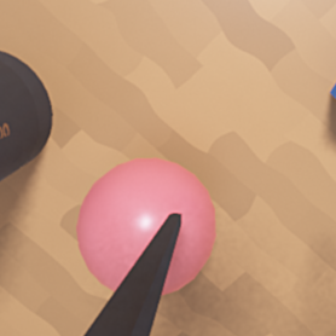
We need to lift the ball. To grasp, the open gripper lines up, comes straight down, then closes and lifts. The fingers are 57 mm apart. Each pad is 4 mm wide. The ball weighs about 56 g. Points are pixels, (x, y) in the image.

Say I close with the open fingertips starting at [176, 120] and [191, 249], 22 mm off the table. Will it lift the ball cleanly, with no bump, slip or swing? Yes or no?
No
